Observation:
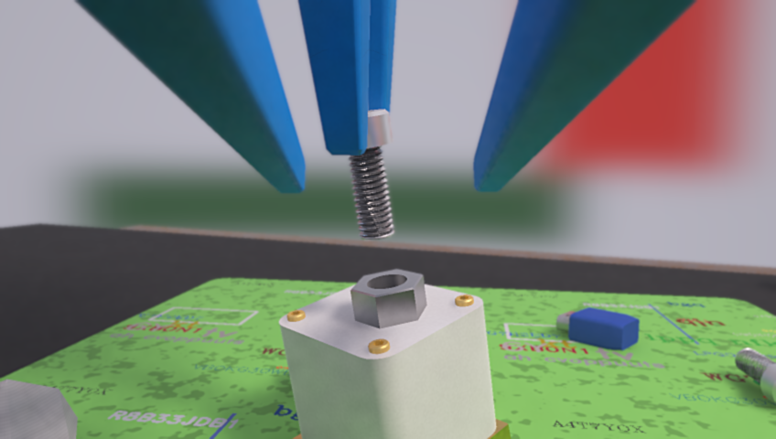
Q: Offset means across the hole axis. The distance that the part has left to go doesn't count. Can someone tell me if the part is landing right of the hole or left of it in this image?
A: It's landing left of it.
